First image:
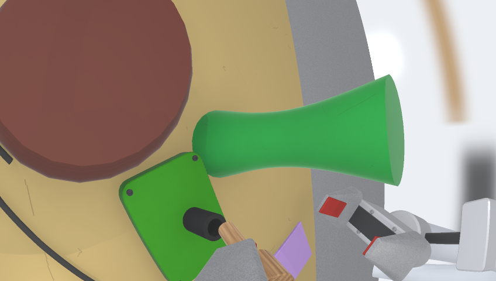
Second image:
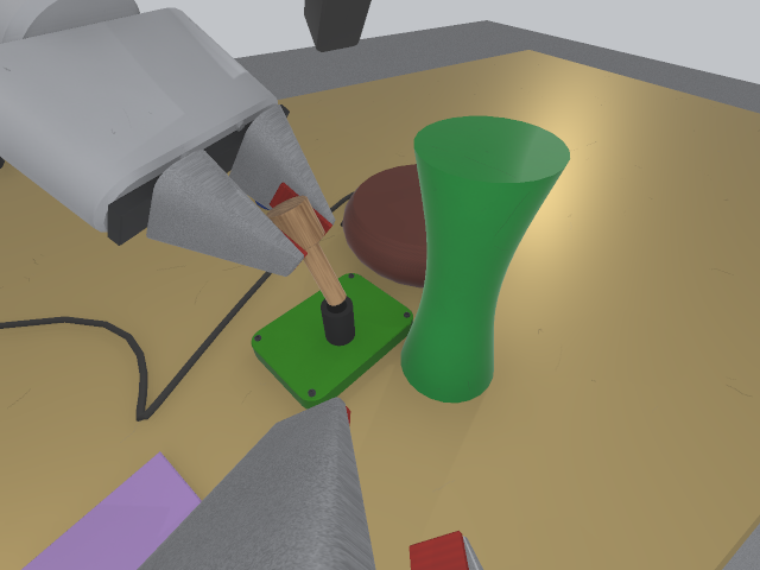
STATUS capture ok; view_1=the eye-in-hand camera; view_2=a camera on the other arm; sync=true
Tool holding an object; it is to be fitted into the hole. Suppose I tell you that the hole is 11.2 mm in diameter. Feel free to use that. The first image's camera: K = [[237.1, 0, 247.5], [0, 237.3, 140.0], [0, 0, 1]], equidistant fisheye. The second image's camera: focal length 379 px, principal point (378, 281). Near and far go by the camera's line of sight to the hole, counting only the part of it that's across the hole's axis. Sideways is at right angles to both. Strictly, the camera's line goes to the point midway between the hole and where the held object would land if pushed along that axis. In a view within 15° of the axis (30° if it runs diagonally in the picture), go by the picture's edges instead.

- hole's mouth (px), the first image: (215, 227)
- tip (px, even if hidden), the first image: (226, 228)
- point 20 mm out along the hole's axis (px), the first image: (237, 235)
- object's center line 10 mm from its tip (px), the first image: (232, 237)
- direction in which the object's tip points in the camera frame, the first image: [-0.42, -0.19, 0.88]
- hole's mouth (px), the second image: (336, 305)
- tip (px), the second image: (338, 300)
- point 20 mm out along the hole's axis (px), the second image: (333, 278)
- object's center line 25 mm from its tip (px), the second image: (316, 261)
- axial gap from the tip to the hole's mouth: 6.7 mm
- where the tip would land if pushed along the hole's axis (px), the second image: (339, 309)
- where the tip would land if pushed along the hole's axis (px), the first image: (219, 226)
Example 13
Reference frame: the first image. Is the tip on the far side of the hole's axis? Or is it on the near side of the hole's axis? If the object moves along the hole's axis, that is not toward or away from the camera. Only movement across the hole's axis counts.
far side
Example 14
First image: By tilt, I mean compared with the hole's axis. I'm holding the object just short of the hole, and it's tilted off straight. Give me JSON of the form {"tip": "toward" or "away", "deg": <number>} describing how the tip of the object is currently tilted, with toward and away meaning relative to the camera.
{"tip": "away", "deg": 10}
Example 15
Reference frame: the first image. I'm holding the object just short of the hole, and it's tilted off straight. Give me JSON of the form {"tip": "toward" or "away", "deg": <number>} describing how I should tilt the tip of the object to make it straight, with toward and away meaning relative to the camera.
{"tip": "toward", "deg": 10}
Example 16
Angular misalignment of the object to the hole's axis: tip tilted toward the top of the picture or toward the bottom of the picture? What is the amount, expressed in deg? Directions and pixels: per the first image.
22° up
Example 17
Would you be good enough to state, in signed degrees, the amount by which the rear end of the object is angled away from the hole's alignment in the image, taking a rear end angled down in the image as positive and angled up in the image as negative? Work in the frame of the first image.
+22°
